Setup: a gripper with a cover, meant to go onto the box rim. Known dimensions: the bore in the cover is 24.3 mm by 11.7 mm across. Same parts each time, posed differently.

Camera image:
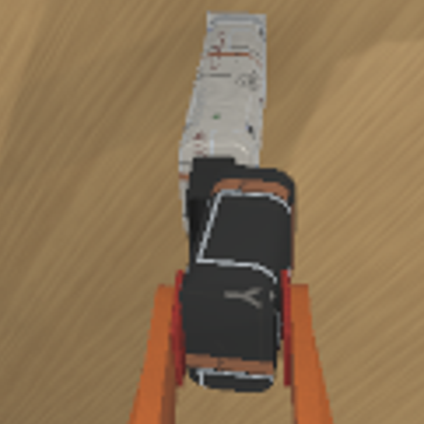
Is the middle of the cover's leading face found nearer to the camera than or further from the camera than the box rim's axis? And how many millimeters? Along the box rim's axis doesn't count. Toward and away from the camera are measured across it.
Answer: Nearer, 5.8 mm
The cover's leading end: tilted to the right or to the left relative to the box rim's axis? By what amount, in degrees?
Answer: Right, 6 deg
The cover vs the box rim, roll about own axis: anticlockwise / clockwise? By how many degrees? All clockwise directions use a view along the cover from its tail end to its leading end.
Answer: 0 deg
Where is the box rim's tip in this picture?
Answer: x=210, y=234
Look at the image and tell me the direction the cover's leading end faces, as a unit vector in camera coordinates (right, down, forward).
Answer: [0.13, -0.46, 0.88]

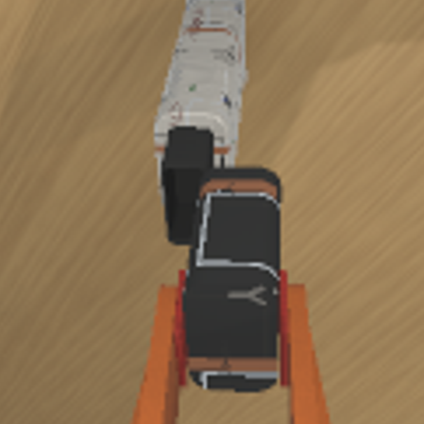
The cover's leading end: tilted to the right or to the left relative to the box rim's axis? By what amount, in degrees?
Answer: 0 deg
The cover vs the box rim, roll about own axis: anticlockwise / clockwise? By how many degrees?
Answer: 0 deg
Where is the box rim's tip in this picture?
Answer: x=186, y=205
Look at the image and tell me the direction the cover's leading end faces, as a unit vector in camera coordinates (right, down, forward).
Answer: [0.02, -0.47, 0.88]

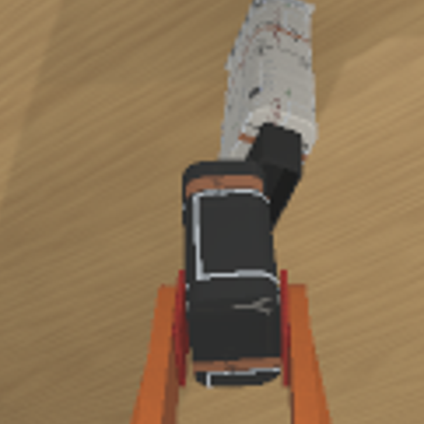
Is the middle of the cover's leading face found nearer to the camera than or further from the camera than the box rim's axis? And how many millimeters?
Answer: Nearer, 2.0 mm
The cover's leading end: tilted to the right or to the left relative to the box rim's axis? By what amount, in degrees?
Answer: Left, 7 deg
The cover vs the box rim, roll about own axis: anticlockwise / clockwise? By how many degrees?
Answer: Anticlockwise, 22 deg
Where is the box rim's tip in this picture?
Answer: x=264, y=201
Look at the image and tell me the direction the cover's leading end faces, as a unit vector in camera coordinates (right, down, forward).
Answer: [-0.10, -0.58, 0.81]

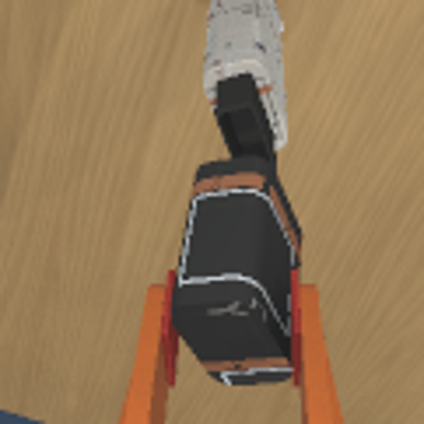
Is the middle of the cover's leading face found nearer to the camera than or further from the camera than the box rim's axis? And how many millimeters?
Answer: Nearer, 6.5 mm
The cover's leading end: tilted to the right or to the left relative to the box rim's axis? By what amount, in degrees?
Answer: Right, 6 deg
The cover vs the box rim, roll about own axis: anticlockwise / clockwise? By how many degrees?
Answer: Anticlockwise, 1 deg
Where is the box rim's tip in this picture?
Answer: x=246, y=143
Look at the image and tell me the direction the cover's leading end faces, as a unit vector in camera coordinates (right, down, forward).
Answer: [0.07, -0.63, 0.78]

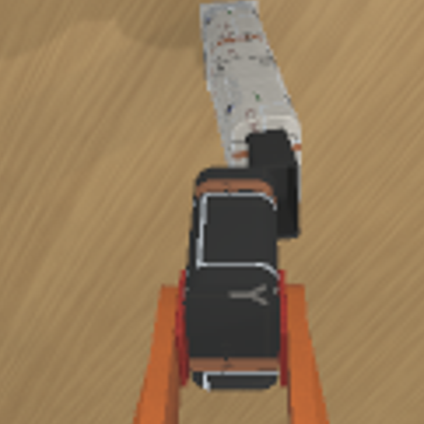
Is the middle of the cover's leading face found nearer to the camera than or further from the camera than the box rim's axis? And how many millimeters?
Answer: Nearer, 7.5 mm
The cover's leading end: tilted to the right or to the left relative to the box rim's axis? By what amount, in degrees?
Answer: Right, 9 deg
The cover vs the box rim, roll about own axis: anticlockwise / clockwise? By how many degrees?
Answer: Clockwise, 2 deg
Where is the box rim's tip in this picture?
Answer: x=278, y=203
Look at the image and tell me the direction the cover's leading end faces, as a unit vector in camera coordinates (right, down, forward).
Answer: [-0.02, -0.47, 0.88]

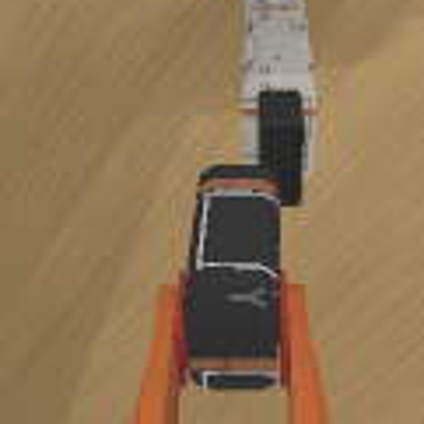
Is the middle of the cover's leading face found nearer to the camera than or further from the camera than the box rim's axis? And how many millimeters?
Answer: Further, 6.7 mm
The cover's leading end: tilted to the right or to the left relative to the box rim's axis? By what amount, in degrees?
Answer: Right, 2 deg
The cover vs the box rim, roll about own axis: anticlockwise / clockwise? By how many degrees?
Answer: Anticlockwise, 1 deg
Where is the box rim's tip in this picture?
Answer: x=280, y=164
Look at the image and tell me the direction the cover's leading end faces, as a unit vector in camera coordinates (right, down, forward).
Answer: [0.01, -0.49, 0.87]

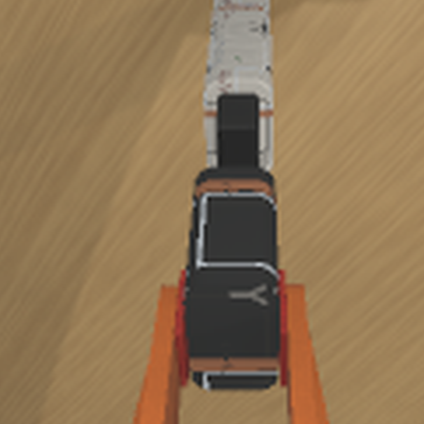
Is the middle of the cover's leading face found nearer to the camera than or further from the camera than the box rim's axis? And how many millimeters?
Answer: 0.0 mm
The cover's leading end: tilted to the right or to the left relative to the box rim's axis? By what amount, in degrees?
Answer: 0 deg
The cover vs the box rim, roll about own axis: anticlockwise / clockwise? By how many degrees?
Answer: 0 deg
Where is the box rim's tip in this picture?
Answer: x=238, y=164
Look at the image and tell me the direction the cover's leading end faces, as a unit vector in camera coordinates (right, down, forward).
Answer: [-0.02, -0.47, 0.88]
